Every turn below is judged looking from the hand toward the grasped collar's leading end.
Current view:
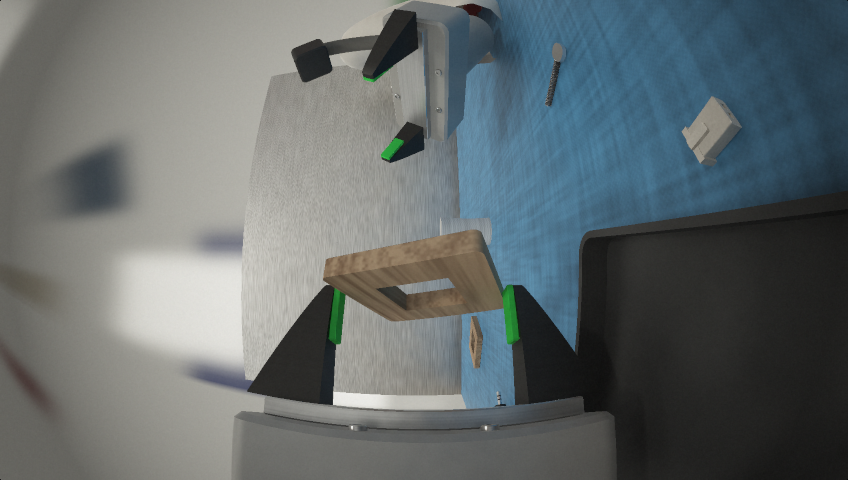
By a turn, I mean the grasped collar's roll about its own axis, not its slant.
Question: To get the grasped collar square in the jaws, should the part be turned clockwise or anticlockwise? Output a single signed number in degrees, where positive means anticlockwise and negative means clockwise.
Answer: -21
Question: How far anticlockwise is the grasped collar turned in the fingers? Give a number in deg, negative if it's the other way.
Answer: 21
